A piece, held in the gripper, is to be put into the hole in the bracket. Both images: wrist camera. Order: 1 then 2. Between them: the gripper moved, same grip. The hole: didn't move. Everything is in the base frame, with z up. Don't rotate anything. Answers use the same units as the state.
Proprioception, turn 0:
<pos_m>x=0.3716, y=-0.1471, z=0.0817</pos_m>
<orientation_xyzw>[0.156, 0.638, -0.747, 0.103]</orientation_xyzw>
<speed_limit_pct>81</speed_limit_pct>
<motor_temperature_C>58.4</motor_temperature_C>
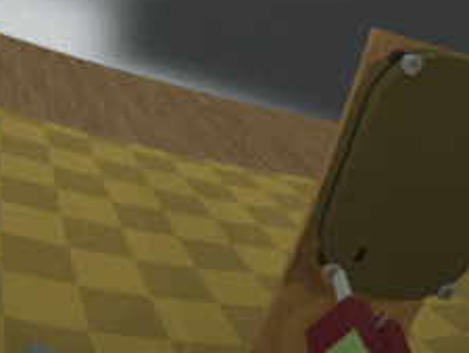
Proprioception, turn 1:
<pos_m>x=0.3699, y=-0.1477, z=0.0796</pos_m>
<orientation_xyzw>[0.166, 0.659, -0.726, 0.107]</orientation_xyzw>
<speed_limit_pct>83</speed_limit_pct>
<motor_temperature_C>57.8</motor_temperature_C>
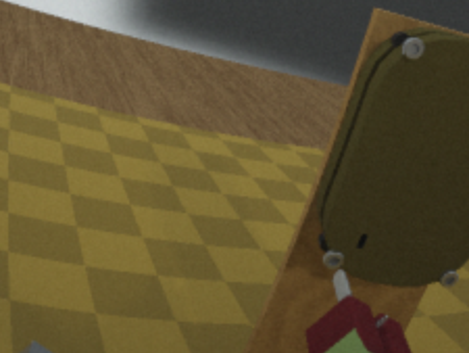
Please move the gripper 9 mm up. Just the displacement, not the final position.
x=0.0000, y=0.0000, z=0.0090

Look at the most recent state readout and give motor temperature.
57.8 C
